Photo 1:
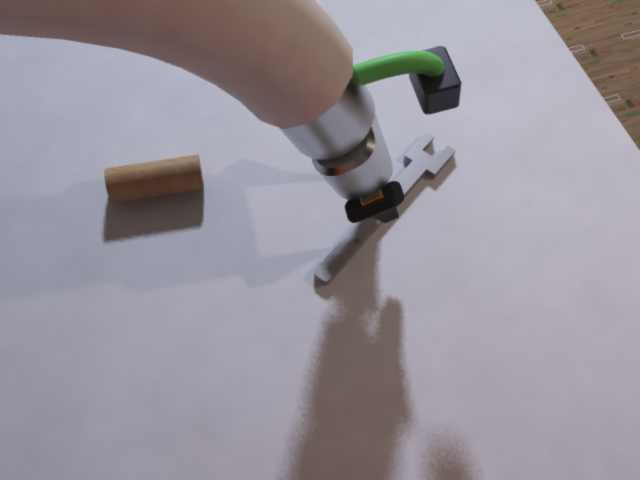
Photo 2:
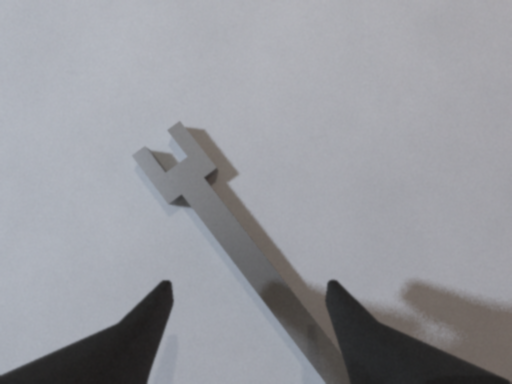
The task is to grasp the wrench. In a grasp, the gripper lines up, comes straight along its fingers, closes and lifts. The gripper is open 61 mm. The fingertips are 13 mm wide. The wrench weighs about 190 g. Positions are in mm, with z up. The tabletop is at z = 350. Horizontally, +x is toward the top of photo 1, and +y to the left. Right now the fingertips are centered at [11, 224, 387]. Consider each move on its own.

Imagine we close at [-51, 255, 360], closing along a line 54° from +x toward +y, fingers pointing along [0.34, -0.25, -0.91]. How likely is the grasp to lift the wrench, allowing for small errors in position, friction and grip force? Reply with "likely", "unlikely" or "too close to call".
too close to call

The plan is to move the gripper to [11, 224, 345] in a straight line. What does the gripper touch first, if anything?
The table

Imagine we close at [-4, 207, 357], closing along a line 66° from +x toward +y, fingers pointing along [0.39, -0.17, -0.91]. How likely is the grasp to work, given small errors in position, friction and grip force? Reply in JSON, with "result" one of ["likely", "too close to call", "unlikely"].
{"result": "likely"}

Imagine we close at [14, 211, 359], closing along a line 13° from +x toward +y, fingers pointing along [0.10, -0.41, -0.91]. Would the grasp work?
No

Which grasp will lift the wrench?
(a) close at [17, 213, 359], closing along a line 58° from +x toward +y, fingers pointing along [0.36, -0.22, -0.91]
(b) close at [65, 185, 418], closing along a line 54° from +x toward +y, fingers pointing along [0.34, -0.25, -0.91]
(a)
